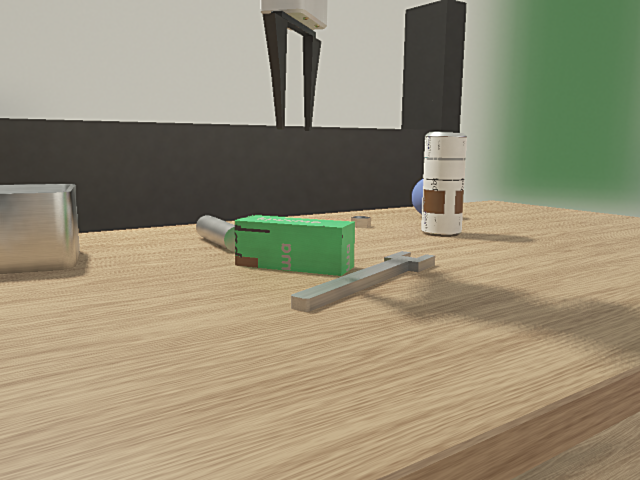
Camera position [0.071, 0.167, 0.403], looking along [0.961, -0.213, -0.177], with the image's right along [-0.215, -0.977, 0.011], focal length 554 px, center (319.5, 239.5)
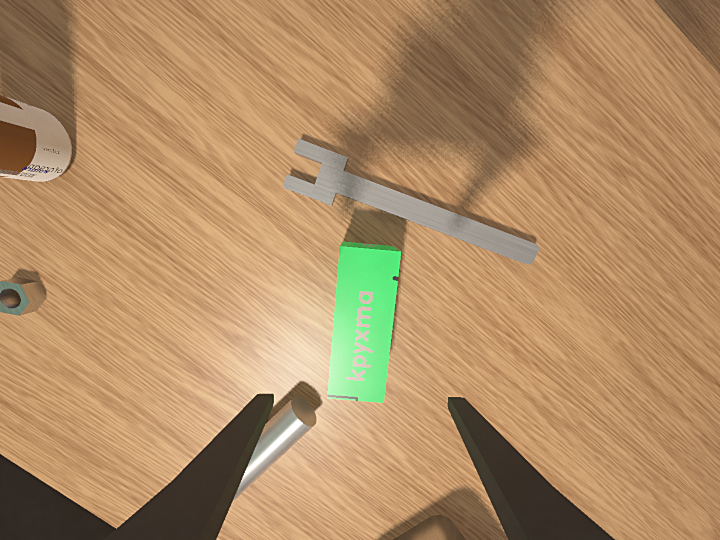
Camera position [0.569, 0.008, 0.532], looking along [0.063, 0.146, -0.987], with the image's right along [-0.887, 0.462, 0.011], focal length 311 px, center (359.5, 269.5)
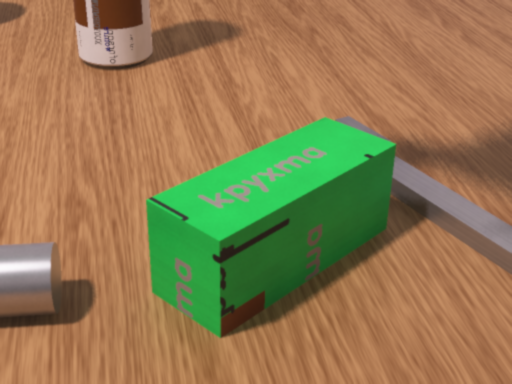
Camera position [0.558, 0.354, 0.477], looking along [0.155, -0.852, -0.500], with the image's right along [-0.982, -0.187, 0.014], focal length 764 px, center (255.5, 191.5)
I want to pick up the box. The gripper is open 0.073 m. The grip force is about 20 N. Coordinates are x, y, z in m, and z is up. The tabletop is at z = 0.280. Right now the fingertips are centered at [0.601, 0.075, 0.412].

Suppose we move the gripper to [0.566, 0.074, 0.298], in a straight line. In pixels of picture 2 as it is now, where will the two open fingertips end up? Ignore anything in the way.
[351, 294] and [445, 296]

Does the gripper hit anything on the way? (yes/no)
yes

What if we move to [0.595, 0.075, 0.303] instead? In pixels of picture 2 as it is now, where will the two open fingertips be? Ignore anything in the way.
[319, 314] and [414, 316]

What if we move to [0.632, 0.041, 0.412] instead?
[167, 362] and [346, 366]

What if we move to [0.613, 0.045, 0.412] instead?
[211, 351] and [391, 355]

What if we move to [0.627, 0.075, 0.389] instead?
[240, 394] and [387, 397]

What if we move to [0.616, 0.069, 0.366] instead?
[267, 356] and [397, 358]

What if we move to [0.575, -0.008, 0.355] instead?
[266, 197] and [398, 201]

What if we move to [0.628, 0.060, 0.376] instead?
[235, 358] and [372, 361]

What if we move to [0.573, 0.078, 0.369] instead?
[342, 337] and [473, 340]
